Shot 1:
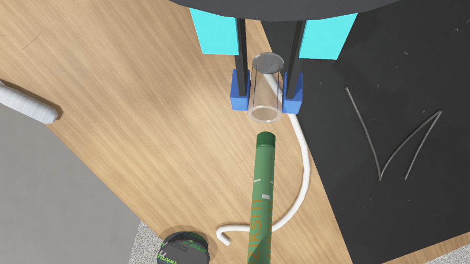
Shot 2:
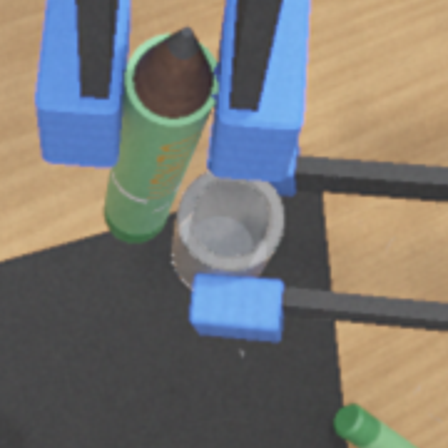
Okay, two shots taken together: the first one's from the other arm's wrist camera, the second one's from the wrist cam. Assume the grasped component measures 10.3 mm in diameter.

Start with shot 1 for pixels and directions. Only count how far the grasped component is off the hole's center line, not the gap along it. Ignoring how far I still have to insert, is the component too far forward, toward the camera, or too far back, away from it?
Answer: It's too far back.
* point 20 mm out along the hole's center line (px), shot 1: (262, 151)
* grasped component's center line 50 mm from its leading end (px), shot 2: (155, 141)
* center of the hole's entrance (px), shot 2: (230, 217)
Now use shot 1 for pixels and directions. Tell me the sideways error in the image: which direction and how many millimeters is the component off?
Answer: Right, 1.5 mm
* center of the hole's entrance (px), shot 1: (264, 115)
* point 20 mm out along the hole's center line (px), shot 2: (239, 193)
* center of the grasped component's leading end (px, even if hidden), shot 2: (134, 213)
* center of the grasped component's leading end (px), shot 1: (266, 135)
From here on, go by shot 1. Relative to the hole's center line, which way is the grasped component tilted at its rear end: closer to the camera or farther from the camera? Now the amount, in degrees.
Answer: closer, 3°
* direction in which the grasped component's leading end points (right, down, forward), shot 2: [0.00, 0.16, 0.99]
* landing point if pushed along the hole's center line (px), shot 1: (266, 129)
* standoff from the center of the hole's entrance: 3.3 mm
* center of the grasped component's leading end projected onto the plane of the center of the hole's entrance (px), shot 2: (134, 216)
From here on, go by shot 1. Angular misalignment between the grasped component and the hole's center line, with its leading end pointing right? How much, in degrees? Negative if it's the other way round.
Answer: 0
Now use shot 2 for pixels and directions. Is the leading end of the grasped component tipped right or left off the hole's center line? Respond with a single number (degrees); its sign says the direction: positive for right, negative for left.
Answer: -3
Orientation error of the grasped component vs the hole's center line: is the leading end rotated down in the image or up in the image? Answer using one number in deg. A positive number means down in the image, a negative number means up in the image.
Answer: 0
